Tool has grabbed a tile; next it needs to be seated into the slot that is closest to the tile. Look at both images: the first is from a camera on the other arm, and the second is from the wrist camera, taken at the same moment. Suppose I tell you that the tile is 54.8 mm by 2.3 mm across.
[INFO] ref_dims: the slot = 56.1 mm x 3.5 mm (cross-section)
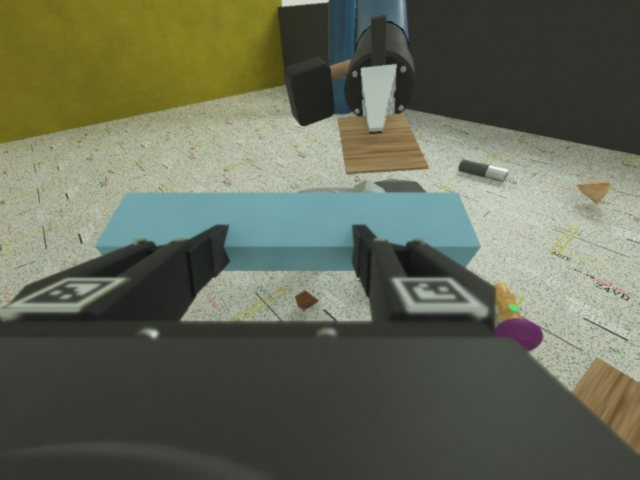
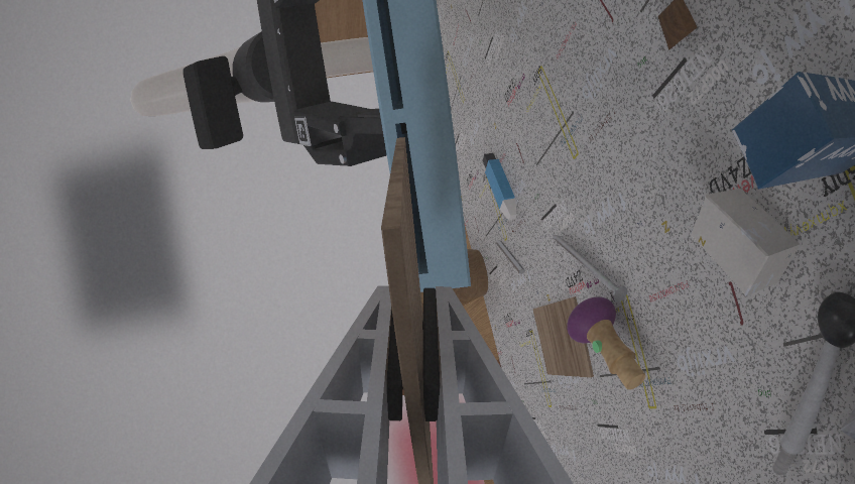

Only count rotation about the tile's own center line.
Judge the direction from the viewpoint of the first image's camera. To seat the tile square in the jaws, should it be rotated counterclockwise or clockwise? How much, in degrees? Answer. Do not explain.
6° counterclockwise
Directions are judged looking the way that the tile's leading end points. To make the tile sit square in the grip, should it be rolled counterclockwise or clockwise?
clockwise
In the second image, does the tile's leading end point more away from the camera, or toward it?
away
